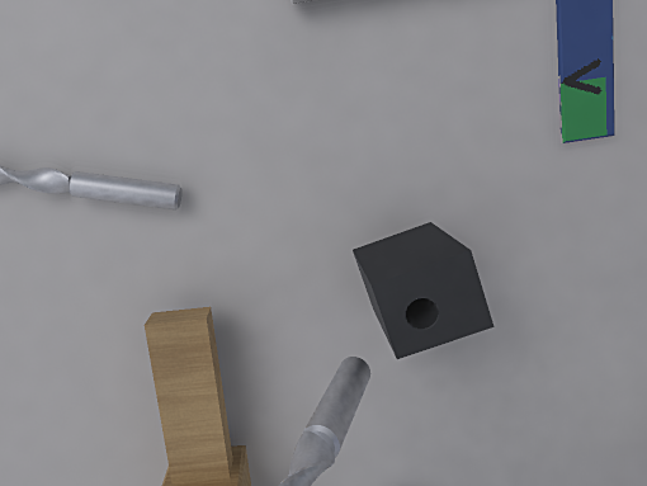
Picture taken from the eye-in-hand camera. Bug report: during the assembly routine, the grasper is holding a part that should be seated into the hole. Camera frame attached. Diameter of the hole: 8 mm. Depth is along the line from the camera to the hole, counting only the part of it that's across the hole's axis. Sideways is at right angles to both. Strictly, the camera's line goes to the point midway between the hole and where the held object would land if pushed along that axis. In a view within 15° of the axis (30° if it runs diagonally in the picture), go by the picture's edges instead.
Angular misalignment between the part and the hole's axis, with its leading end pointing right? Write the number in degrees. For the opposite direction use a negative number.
18

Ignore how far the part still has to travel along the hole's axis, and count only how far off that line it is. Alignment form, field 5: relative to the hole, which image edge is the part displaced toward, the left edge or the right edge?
Left edge

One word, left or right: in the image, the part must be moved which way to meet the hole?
right

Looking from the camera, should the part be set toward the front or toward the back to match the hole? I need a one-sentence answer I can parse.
It should be set toward the front.

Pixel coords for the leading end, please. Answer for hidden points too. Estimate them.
x=355, y=369

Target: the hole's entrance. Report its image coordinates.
x=422, y=314

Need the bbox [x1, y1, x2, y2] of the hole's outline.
[406, 298, 438, 329]

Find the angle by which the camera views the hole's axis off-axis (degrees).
26

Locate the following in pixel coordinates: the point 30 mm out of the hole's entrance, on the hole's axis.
x=463, y=371

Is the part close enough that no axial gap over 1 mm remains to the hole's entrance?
No

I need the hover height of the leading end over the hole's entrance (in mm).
6.3

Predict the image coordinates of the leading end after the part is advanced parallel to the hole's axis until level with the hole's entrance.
x=352, y=358

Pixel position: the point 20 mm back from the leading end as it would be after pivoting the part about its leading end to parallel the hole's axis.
x=369, y=416

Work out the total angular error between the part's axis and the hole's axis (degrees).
20
